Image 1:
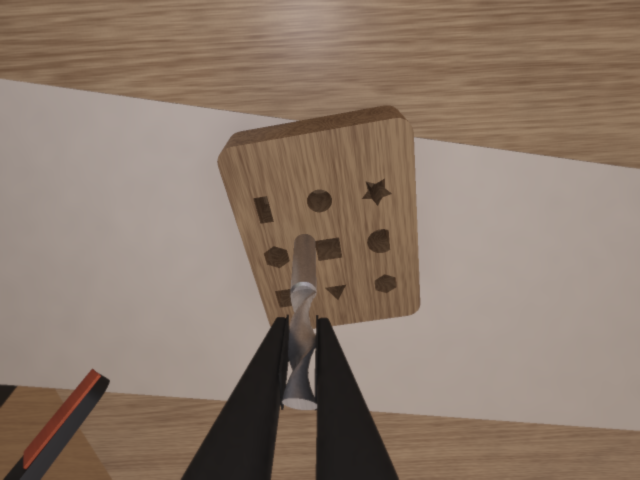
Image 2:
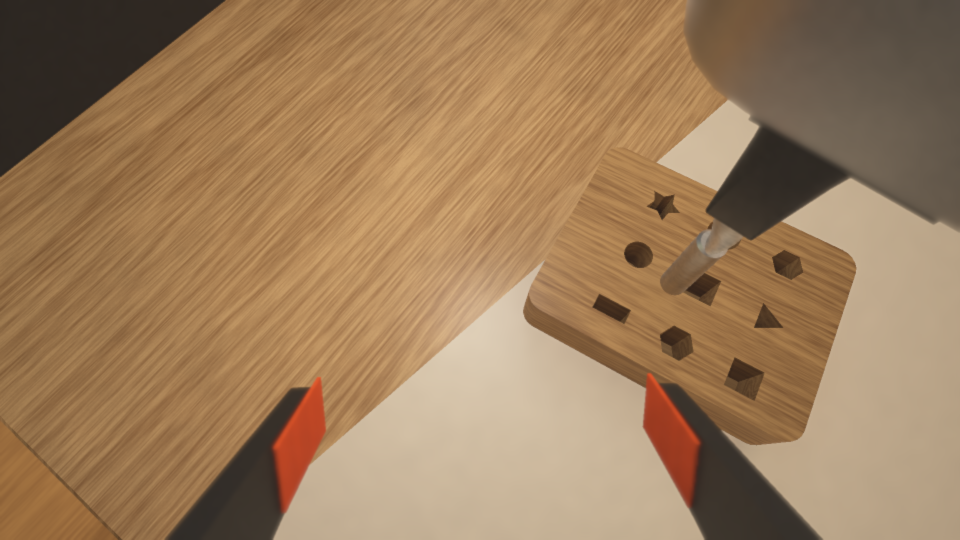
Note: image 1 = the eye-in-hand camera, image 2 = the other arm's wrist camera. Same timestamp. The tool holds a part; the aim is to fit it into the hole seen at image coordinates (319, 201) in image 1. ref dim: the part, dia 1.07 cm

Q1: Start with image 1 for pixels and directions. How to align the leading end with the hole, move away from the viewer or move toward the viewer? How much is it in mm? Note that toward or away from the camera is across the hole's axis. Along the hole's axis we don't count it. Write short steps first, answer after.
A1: Image 1: leading end at (304, 241), hole at (319, 201)
Image 2: leading end at (672, 283), hole at (638, 254)
Let g be the gap along the axis, d the offset away from image 1's camera, and s the offset to the right in image 1
s ≈ -7.5 mm
In image 1 it looks 19.9 mm out along the axis: 0.44 g + 0.9 d + 0.04 s = 19.9
In image 2 it looks 17.7 mm across the axis (right is positive): 1.0 d = 17.7
Solving: g = 9.7 mm, d = 17.7 mm
So: 17.7 mm toward
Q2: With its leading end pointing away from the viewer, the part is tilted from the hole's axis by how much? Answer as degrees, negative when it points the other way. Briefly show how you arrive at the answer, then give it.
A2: If it were straight, the part would be seen about 32° from end-on
It's seen about 31° from end-on
Its back end leans 32 - 31 = 1° toward the viewer, so its leading end points away from the viewer
So: 1
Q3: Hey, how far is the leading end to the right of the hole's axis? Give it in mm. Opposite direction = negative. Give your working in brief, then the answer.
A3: Leading end at (304, 241), hole at (319, 201)
Gap along the axis ≈ 9.8 mm
Pushed straight in, it lands at (305, 231)
Its miss has a component of 14.7 px to the left
Scale that way ≈ 1.96 px/mm
Offset = 14.7 / 1.96 = 7.5 mm
So: -7.5
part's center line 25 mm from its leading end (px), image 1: (304, 271)
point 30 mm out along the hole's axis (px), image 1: (321, 231)
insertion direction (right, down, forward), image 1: [-0.02, -0.51, 0.86]
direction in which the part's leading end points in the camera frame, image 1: [-0.01, -0.49, 0.87]
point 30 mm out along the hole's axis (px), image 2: (662, 224)
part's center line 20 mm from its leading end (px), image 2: (690, 265)
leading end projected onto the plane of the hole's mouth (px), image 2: (663, 291)
